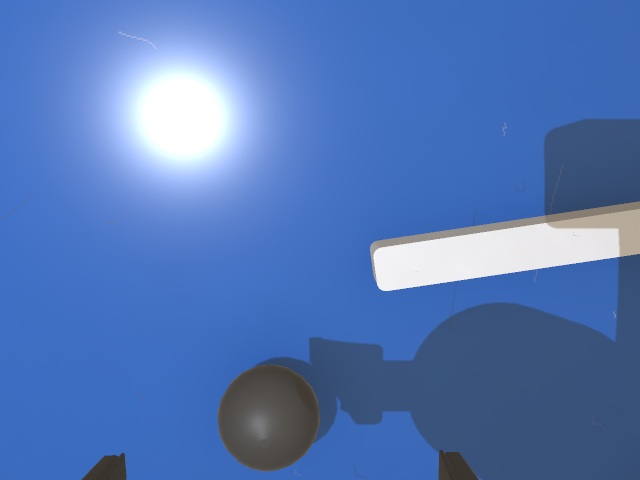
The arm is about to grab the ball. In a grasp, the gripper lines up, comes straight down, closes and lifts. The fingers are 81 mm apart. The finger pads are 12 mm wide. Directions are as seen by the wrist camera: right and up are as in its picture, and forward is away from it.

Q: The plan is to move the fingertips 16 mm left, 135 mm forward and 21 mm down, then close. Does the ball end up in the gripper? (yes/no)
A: yes

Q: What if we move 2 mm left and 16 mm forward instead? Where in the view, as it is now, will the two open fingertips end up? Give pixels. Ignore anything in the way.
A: [137, 450] and [418, 447]

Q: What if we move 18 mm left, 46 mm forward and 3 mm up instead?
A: [119, 409] and [356, 407]

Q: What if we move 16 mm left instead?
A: [66, 473] and [378, 470]

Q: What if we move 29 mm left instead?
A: [14, 473] and [326, 470]

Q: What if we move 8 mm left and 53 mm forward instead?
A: [156, 411] and [385, 409]

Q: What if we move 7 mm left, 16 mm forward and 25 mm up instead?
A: [122, 364] and [402, 362]
